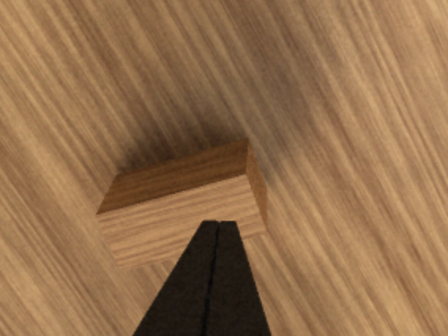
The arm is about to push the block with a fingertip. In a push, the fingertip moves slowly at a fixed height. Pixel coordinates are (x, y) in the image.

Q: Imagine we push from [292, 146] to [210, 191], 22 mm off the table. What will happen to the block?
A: It slides along with almost no turn.
